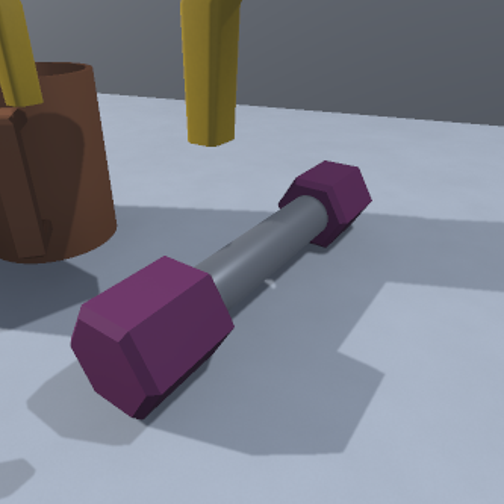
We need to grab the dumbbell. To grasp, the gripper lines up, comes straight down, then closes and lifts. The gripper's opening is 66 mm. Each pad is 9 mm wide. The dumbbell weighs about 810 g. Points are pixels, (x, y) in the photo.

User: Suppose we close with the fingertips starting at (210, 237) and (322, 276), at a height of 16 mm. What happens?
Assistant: It's held firmly, and lifts cleanly.
